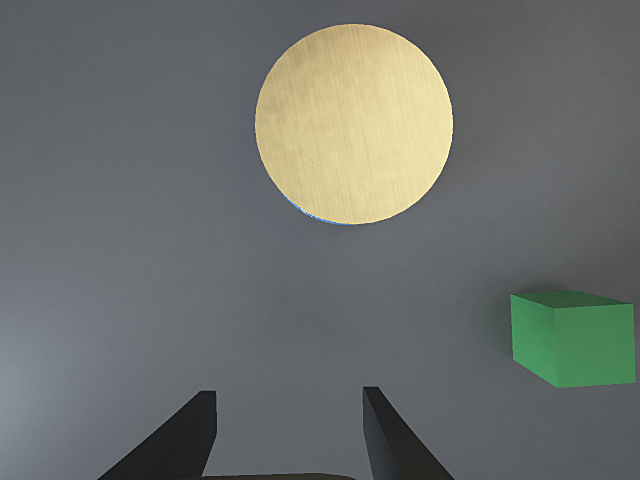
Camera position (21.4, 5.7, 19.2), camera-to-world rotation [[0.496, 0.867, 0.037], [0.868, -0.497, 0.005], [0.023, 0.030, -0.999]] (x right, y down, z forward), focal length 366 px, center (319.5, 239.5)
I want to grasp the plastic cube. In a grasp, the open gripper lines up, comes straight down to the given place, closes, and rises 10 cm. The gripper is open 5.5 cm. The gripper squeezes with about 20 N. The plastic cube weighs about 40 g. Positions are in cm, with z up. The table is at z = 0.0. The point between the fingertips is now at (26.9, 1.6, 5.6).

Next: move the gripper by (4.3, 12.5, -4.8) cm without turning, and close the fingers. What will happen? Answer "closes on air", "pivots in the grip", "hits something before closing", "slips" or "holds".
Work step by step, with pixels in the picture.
Open fingertips: (495, 315) and (600, 313)
Their height above the table: 0.9 cm
Way in: clear.
The fingers overlap it by 2.7 cm from their tips.
Width at the pads: 3.5 cm
Once gripped, the pads press on it head-on.
Weight: about 40 g
Center of mass: (567, 334), 0.8 cm horizontally from the middle of where it's gripped
The pads can hold that.
Answer: holds

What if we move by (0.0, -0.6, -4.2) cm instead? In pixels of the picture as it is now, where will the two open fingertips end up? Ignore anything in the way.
(228, 375) and (340, 372)

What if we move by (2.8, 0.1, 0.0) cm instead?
(256, 473) and (401, 468)

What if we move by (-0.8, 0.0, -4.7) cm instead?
(233, 351) and (342, 349)
